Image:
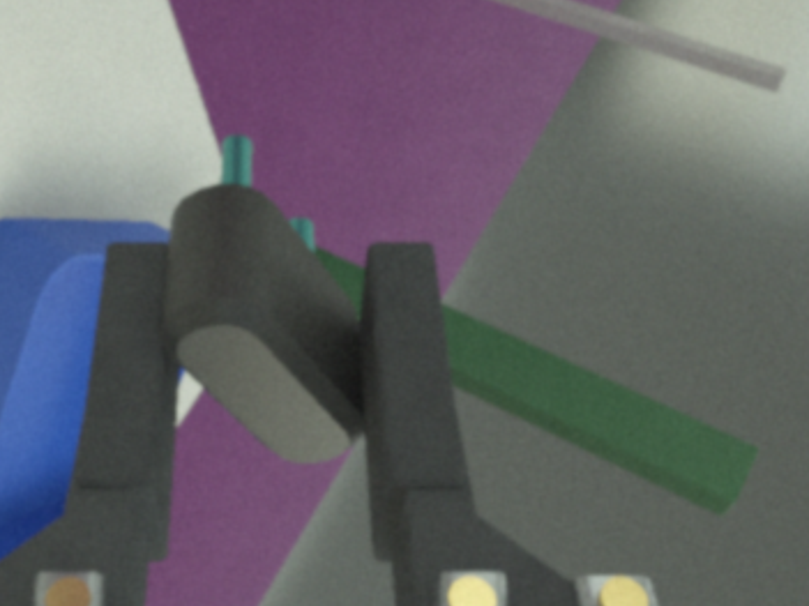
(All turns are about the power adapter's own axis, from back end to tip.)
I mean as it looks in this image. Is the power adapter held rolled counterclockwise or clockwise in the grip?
counterclockwise
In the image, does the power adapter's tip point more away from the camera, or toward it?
away
